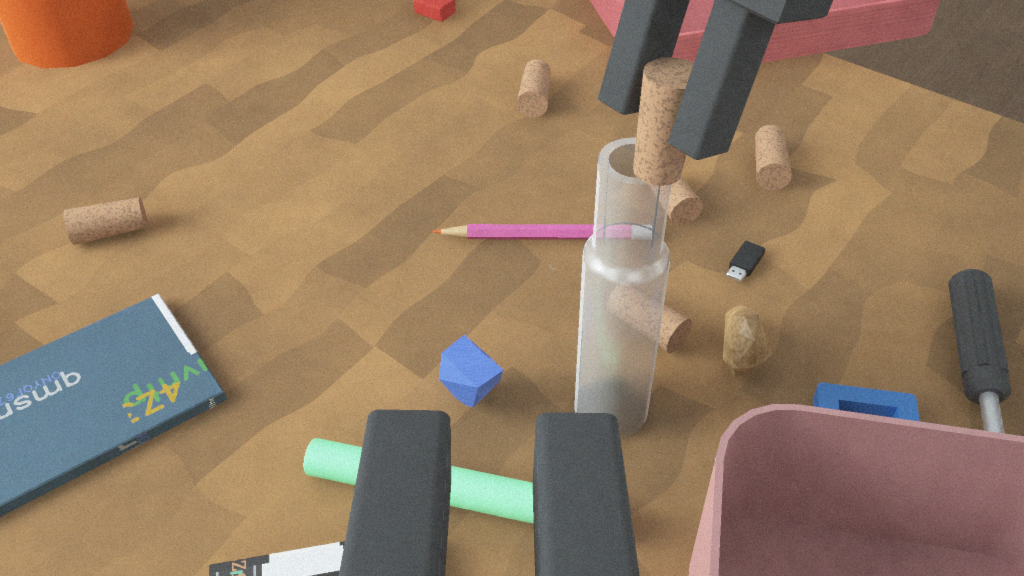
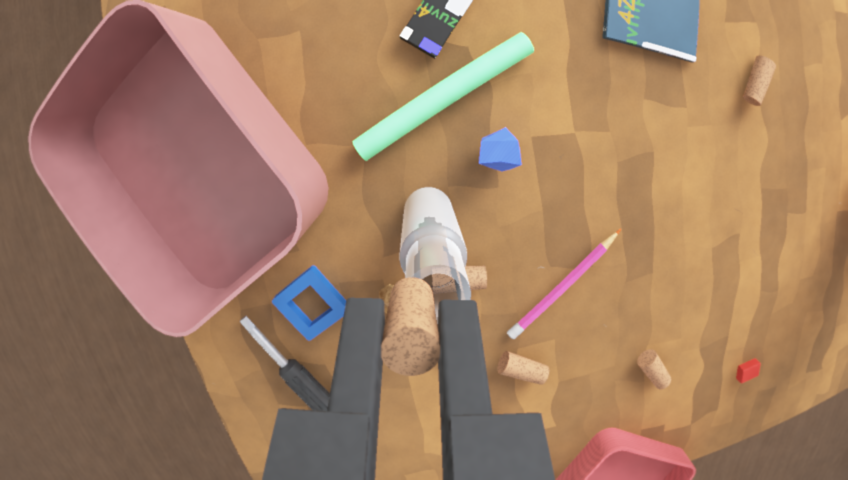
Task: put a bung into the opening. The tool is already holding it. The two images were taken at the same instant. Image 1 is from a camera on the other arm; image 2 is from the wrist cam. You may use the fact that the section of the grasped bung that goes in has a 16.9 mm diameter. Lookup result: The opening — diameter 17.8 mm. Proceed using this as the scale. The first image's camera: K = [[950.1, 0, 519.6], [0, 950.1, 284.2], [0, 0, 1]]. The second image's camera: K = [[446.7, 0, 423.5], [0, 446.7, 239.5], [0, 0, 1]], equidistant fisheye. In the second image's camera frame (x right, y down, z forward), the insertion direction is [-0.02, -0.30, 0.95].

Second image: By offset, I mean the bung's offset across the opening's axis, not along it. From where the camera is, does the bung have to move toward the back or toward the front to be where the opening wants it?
back
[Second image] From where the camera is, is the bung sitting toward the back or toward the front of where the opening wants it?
front
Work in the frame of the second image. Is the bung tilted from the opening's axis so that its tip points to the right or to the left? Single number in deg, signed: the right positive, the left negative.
0
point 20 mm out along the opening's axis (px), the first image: (641, 109)
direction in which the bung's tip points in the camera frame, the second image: [-0.02, -0.36, 0.93]
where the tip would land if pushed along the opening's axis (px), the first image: (656, 175)
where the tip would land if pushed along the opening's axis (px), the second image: (411, 294)
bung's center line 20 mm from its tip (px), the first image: (666, 118)
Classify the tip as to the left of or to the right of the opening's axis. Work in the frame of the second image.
left
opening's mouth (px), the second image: (437, 295)
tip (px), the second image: (411, 296)
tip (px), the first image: (657, 171)
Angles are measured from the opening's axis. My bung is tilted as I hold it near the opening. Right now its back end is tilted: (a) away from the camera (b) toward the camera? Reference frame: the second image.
a
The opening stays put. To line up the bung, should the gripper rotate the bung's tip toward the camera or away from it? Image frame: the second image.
Rotate the tip 3° away from the camera.
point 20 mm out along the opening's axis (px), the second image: (440, 320)
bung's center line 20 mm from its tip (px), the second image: (411, 324)
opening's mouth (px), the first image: (635, 160)
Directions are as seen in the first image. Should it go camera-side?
No.
